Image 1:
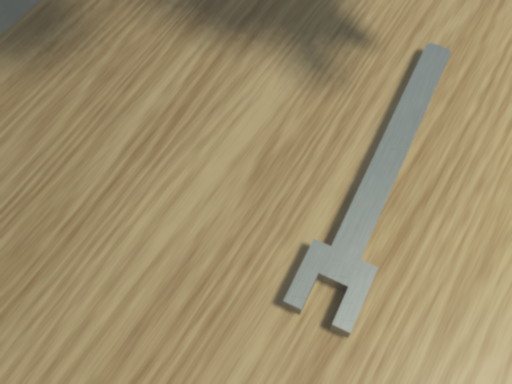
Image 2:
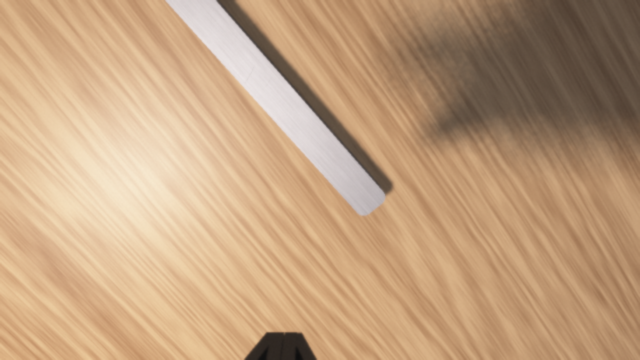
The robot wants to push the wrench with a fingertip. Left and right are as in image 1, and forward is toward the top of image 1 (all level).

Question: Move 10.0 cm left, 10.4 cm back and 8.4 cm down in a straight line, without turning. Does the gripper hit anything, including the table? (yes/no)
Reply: no
